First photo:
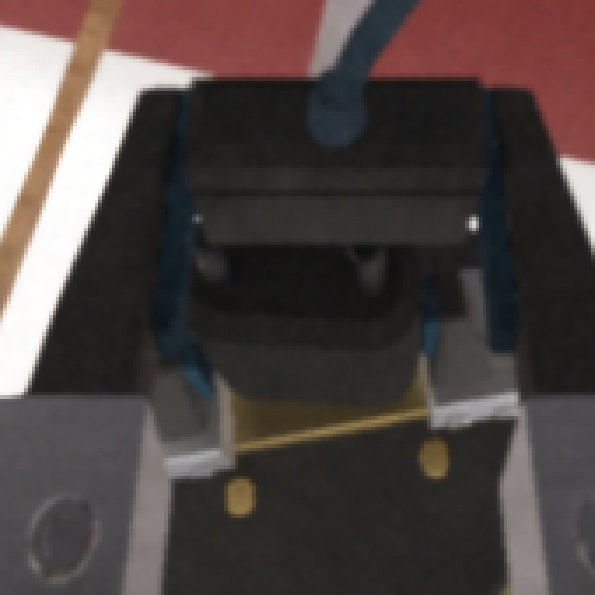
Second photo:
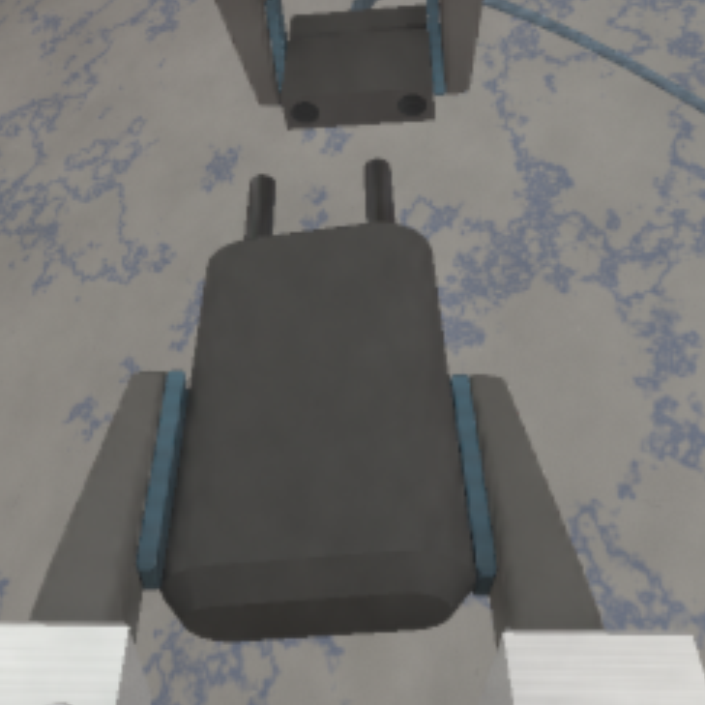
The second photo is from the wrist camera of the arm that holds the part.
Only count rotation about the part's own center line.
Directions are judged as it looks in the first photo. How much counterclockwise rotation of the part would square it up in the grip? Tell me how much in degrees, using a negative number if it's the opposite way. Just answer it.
11.7
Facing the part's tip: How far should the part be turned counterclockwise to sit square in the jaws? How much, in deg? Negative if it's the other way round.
11.7
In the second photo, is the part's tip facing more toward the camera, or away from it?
away
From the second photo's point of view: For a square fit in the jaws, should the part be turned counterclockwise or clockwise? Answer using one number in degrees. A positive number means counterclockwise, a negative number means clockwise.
-11.7
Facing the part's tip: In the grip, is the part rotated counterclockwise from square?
no
